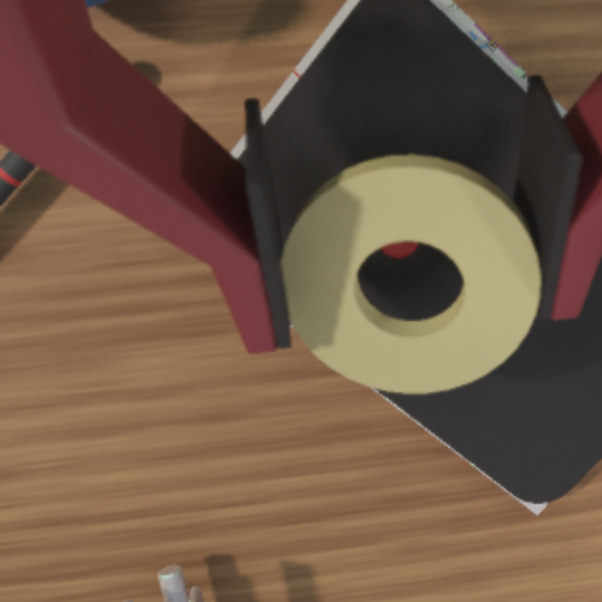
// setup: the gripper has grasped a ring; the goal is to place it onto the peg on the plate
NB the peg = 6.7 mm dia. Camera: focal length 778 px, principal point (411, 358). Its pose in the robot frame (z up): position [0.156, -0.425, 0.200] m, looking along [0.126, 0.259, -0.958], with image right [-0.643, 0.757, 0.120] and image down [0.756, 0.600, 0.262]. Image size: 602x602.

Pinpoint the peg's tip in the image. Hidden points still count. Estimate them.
(398, 236)

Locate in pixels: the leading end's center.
(410, 275)

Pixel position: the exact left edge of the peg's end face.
(380, 236)

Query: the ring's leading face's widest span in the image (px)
251

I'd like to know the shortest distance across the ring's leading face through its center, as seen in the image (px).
220

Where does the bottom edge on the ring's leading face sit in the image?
(412, 376)

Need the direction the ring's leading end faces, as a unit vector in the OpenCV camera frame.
[0.05, -0.58, 0.81]

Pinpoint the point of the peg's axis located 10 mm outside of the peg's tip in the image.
(402, 248)

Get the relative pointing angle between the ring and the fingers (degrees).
76

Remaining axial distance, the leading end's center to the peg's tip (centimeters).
Can't tell exactly from nearly end-on: roughly 0.20 to 1.50 cm. A look from the side would settle it.

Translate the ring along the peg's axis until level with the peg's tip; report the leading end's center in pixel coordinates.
(407, 266)

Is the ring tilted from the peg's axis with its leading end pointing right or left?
Right

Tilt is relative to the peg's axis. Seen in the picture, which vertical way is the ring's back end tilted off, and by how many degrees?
Down, 17°

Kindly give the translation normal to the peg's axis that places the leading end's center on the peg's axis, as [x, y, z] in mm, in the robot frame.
[-2.6, -4.1, 0.2]

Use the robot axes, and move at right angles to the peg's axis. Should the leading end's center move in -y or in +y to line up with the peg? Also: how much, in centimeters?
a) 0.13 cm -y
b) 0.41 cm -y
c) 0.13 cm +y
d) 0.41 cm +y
b

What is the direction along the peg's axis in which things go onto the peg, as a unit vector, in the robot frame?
[-0.07, 0.00, -1.00]

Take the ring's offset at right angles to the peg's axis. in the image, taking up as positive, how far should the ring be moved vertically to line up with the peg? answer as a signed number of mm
+4.7 mm

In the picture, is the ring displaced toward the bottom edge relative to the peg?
Yes

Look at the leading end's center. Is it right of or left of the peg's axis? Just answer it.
Right
